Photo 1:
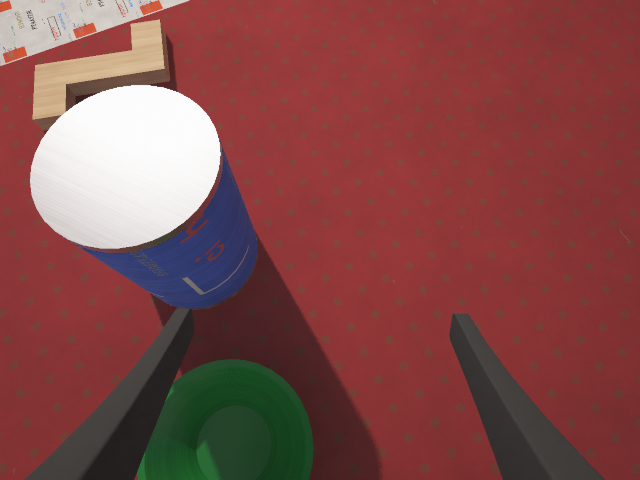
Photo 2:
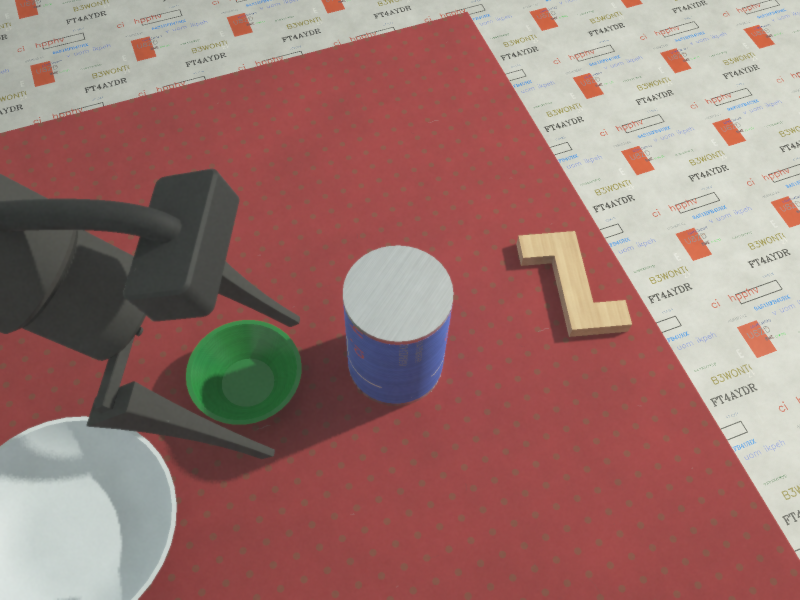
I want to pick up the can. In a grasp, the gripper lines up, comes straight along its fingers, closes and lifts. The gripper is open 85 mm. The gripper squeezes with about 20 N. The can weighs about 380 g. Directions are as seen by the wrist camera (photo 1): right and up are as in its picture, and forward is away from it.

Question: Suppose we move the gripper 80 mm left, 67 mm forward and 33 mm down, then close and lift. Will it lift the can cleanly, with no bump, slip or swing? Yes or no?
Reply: No
